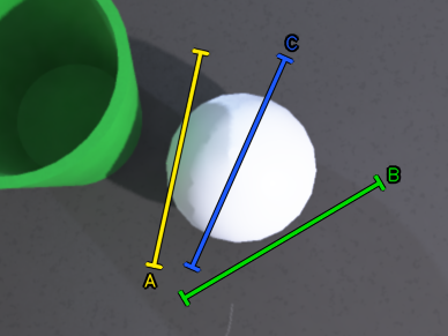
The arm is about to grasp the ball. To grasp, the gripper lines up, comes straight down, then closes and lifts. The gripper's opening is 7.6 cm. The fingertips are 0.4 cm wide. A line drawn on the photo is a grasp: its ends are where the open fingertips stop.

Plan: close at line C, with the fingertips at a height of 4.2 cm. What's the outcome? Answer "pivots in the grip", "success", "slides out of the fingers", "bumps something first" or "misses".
slides out of the fingers
